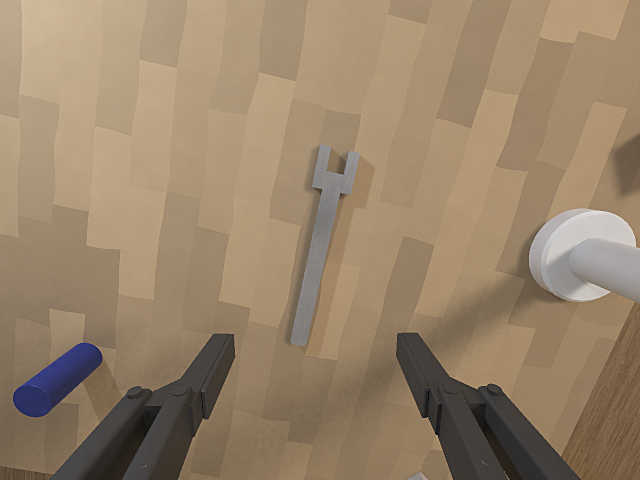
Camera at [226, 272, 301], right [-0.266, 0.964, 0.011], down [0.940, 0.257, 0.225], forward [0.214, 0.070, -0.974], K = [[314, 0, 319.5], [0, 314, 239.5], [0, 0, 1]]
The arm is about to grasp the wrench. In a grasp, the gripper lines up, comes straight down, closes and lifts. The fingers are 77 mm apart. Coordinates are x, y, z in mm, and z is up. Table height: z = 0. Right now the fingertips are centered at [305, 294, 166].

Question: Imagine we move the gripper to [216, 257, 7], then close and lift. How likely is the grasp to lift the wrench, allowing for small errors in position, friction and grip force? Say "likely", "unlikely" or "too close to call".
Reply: unlikely

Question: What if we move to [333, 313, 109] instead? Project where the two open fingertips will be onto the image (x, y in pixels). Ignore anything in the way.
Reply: [276, 340] and [390, 339]

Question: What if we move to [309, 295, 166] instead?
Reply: [235, 351] and [396, 350]

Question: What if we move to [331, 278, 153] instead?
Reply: [201, 365] and [346, 364]

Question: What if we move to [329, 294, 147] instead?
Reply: [234, 362] and [374, 361]

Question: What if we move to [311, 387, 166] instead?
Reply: [416, 397] and [569, 396]

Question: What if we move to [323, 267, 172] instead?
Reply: [166, 372] and [332, 371]

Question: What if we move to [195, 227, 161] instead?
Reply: [132, 60] and [324, 61]

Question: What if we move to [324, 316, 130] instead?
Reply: [279, 347] and [406, 346]
